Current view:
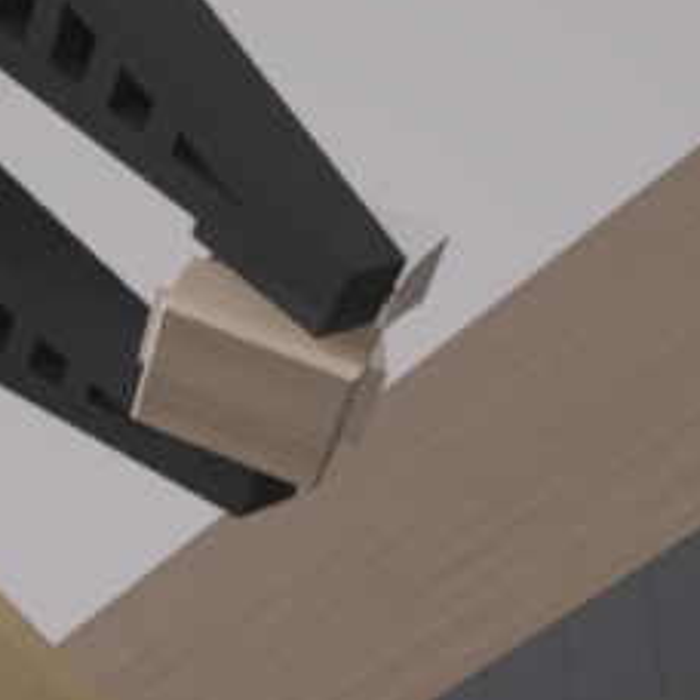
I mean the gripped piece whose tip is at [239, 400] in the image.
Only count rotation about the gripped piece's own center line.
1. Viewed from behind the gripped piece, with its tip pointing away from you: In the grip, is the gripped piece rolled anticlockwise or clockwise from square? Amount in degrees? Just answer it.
Clockwise, 4 degrees
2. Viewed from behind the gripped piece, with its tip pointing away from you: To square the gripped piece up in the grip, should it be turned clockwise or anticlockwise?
Anticlockwise
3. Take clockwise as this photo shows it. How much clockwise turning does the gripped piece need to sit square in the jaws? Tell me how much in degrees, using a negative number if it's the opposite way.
4
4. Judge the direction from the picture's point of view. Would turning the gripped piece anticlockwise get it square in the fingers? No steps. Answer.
No
